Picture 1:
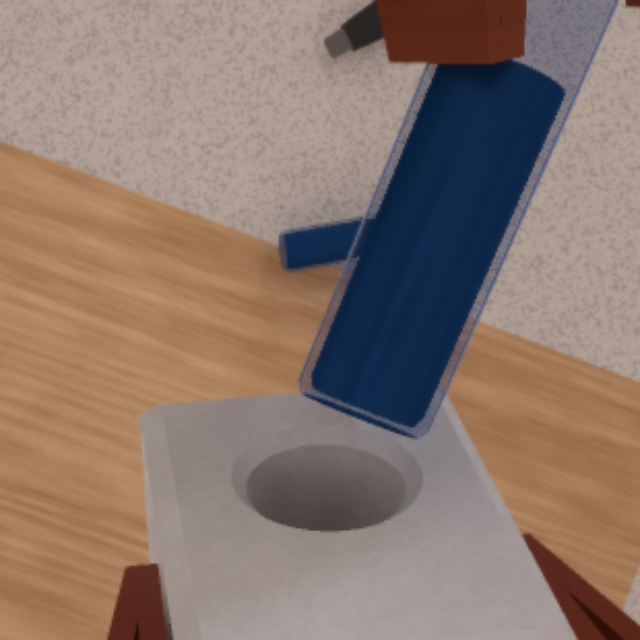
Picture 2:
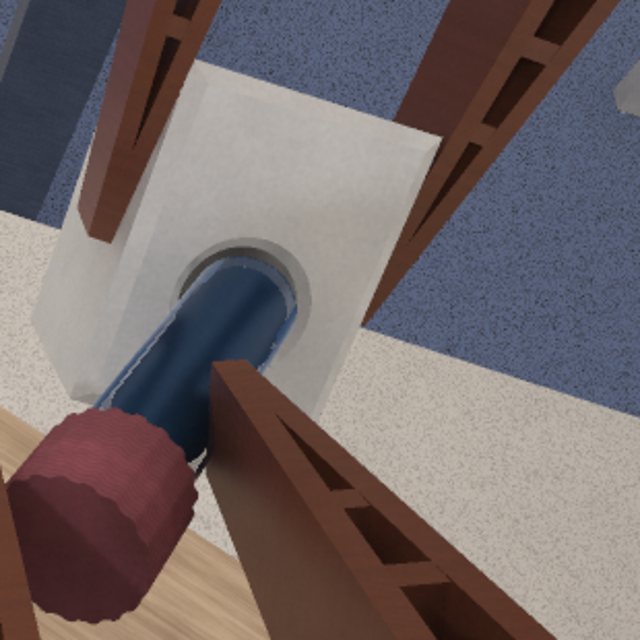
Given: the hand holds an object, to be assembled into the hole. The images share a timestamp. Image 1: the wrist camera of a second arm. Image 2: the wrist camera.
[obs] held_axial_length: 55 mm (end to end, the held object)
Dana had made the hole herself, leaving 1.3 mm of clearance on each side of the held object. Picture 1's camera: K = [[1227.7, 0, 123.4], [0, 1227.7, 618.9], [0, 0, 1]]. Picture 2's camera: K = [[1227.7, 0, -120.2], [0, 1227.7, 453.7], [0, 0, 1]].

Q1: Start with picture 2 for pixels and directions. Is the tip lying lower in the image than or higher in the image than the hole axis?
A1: Higher
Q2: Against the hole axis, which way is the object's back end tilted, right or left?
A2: Left
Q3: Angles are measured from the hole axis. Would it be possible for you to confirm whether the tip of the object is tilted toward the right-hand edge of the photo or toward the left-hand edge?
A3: It is tilted toward the right-hand edge.
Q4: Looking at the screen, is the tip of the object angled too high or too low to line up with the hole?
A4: Too high
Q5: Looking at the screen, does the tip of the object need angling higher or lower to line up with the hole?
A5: Lower
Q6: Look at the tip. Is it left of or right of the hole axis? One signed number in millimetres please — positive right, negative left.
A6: -1.7
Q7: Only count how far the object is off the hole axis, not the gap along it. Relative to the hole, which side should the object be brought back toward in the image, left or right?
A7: Right
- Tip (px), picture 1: (358, 415)
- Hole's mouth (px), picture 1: (325, 475)
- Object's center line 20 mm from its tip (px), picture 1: (450, 199)
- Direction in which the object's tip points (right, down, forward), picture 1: [-0.35, 0.90, 0.27]
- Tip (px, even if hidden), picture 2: (245, 302)
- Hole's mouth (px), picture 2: (239, 308)
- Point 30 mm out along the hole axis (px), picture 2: (320, 374)
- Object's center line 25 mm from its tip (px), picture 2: (177, 396)
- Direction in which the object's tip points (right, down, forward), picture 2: [0.50, -0.49, 0.71]
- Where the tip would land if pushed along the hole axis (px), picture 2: (228, 289)
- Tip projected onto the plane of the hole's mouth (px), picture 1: (354, 484)
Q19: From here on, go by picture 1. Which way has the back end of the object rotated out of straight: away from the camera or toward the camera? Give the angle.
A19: Away from the camera, 28°
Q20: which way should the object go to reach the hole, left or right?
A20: left
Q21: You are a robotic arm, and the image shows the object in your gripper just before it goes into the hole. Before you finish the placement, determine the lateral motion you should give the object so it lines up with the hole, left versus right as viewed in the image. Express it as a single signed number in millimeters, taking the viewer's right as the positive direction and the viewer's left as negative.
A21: -2.7 mm
